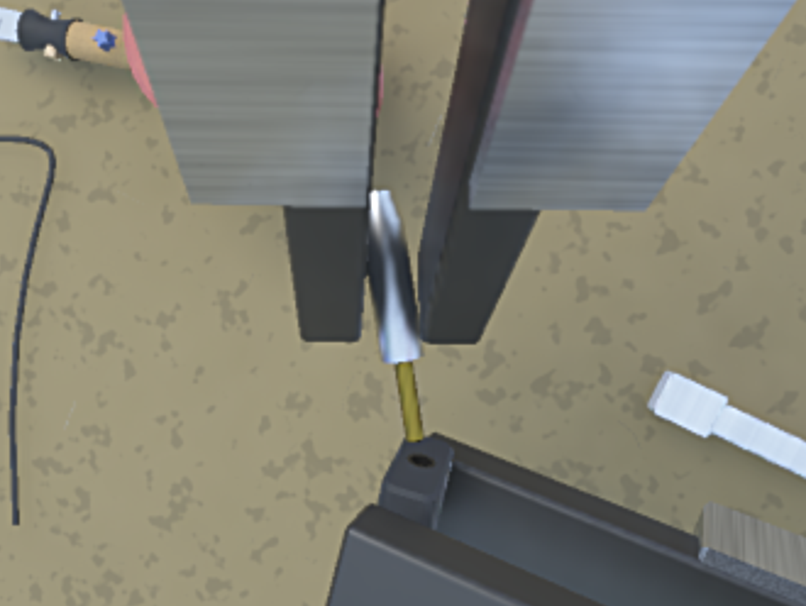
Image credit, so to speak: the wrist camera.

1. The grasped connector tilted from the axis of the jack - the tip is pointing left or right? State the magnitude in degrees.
20.7° right

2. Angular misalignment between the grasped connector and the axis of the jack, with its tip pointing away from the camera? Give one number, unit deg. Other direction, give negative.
-9.7

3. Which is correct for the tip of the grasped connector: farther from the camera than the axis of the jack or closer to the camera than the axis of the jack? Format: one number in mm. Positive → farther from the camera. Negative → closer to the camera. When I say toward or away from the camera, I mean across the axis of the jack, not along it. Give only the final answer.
-1.4

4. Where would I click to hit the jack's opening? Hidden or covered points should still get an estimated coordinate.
x=421, y=460

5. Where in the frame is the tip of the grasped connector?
x=415, y=440

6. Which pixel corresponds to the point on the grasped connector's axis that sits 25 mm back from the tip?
x=397, y=325

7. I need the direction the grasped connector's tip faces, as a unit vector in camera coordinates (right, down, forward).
[0.16, 0.98, 0.11]

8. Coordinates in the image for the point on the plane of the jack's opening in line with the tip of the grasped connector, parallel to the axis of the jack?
x=410, y=461

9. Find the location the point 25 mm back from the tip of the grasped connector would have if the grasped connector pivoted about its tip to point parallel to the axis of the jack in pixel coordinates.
x=439, y=331

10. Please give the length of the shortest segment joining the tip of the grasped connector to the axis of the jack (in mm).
2.6
